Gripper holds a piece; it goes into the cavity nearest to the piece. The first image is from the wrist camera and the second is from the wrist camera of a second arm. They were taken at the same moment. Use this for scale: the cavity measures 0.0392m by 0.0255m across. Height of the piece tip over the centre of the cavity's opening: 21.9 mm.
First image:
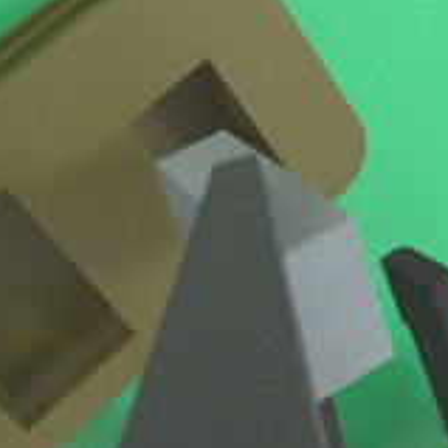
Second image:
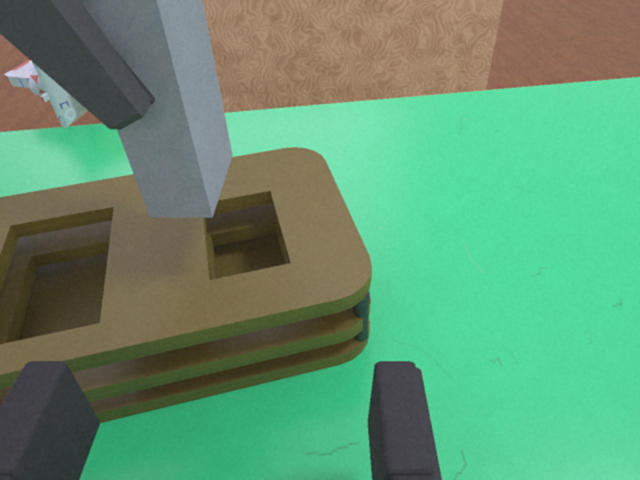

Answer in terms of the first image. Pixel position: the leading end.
x=209, y=204
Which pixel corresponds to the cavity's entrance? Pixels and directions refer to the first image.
x=210, y=146
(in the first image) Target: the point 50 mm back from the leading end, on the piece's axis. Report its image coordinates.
x=311, y=291
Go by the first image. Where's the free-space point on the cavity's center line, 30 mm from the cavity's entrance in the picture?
x=260, y=183
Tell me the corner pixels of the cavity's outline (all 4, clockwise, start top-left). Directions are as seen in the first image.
x=128, y=123, x=207, y=57, x=286, y=168, x=213, y=231
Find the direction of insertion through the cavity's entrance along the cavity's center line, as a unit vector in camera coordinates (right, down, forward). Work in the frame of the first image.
[-0.42, -0.20, 0.88]
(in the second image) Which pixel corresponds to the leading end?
x=194, y=184
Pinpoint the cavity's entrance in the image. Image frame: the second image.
x=242, y=231
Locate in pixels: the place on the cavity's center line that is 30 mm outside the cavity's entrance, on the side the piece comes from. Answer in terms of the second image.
x=226, y=155
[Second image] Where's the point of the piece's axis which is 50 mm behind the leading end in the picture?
x=147, y=11
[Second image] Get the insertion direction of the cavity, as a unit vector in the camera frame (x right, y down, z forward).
[0.05, 0.73, 0.68]
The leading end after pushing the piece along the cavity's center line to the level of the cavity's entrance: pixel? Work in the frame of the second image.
x=209, y=237
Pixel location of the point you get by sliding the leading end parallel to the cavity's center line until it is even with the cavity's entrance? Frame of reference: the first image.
x=176, y=175
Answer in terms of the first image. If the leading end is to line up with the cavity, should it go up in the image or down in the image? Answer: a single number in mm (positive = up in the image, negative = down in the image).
6.3
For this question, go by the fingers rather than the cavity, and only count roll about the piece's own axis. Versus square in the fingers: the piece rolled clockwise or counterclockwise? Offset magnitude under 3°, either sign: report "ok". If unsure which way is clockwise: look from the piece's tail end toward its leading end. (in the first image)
ok
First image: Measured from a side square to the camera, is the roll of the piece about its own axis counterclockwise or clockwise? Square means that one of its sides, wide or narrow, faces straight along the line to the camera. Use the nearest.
Clockwise
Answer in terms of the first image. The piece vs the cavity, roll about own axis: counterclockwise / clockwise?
Clockwise
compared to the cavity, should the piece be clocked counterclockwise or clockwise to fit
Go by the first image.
counterclockwise
